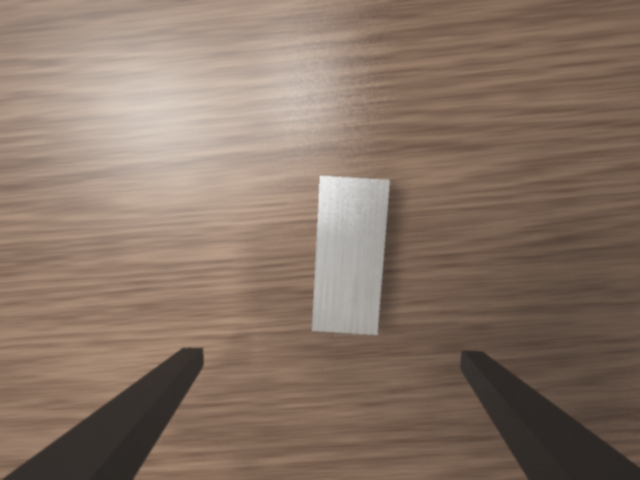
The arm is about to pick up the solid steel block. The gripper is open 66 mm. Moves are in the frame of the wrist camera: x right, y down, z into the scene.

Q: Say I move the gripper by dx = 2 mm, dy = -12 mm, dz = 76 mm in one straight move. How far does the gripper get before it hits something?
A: About 55 mm

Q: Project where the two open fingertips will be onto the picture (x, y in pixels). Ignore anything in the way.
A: (258, 279) and (404, 280)

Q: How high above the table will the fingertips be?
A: -23 mm

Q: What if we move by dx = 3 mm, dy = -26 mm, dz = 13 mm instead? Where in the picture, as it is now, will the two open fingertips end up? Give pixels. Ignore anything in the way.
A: (226, 255) and (454, 256)

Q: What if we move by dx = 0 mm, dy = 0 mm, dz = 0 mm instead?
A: (202, 355) and (459, 358)
